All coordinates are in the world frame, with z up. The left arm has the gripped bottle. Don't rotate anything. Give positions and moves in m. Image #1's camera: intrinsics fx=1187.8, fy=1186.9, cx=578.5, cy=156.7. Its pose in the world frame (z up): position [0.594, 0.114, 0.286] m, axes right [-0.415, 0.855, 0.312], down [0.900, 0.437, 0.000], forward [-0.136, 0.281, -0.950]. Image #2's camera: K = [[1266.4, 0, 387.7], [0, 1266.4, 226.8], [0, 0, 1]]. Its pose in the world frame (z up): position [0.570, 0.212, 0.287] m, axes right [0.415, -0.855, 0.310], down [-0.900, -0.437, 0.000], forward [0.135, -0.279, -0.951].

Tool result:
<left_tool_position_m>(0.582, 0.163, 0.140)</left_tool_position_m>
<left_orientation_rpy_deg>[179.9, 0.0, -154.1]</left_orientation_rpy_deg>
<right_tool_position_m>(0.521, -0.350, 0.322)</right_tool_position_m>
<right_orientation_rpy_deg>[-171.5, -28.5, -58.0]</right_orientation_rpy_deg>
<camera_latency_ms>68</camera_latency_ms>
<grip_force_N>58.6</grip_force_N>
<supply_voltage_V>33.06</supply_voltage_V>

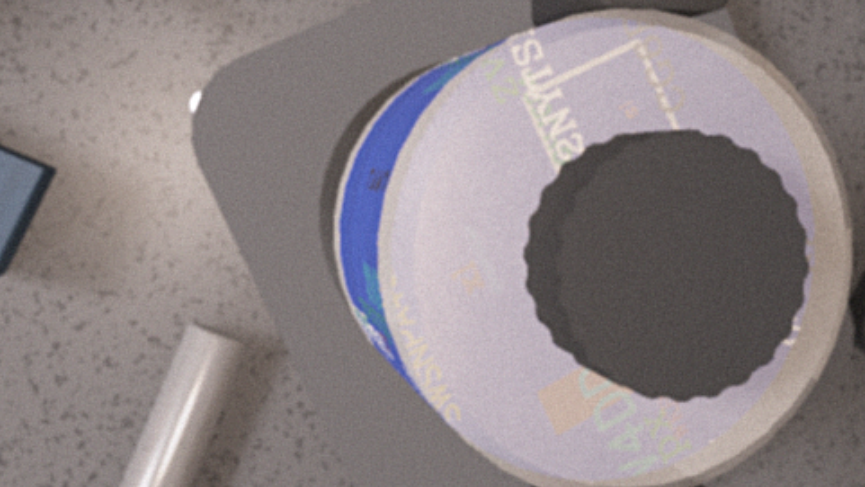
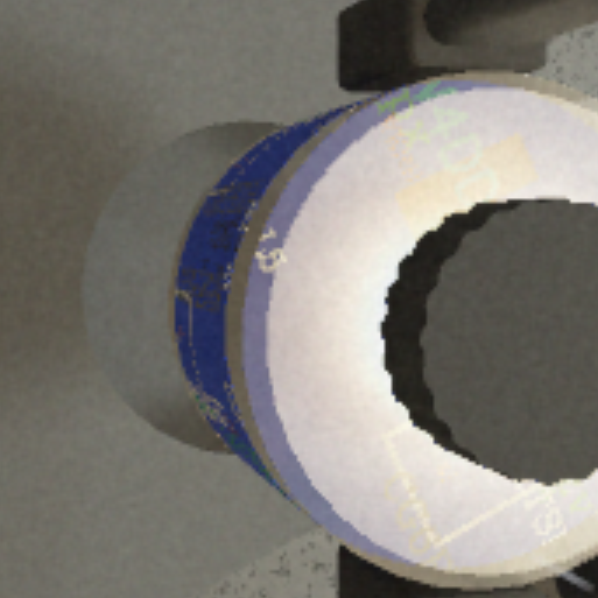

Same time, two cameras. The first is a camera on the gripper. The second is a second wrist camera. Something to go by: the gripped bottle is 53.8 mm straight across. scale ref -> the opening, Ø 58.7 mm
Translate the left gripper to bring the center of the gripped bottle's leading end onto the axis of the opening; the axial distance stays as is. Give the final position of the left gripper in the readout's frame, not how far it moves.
(0.580, 0.168, 0.140)

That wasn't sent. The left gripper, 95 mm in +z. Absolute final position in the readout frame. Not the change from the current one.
(0.582, 0.163, 0.235)

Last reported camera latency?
68 ms
